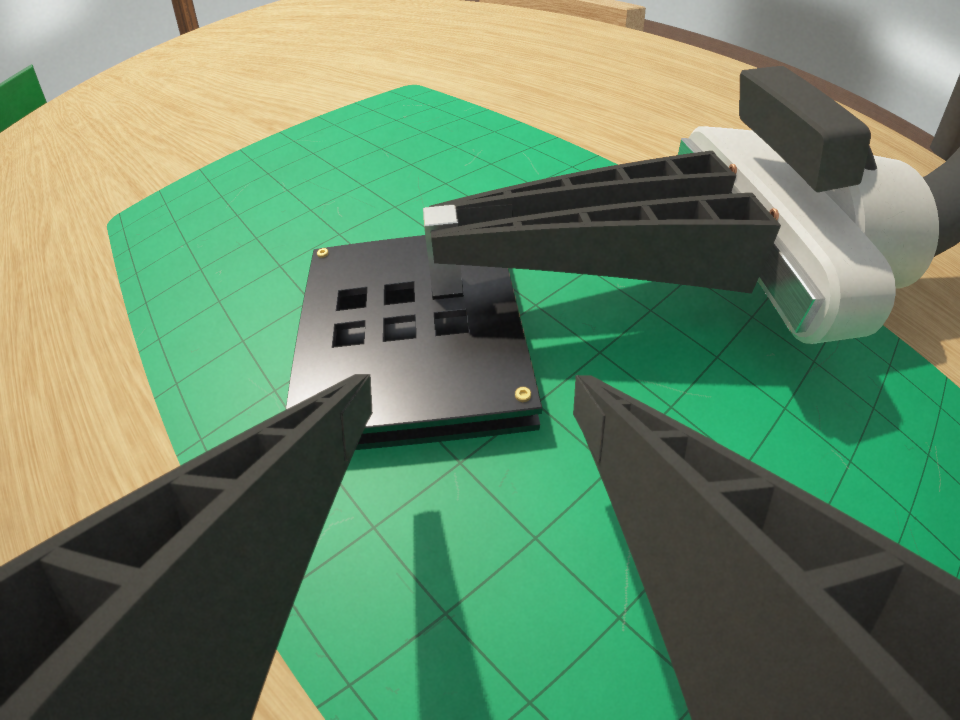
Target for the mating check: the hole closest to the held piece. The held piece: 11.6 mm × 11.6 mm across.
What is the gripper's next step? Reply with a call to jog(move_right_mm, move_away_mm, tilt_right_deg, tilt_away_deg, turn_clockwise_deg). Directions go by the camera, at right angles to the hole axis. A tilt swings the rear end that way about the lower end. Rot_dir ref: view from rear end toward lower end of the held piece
jog(0.1, -0.1, 0, 0, 0)
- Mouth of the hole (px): x=447, y=287
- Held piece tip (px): x=446, y=285
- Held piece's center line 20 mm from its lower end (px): x=442, y=245
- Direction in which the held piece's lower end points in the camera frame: [0.03, 0.63, 0.77]
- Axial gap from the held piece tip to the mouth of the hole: 0.0012 m
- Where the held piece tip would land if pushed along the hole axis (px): x=446, y=287
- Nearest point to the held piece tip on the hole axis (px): x=447, y=285
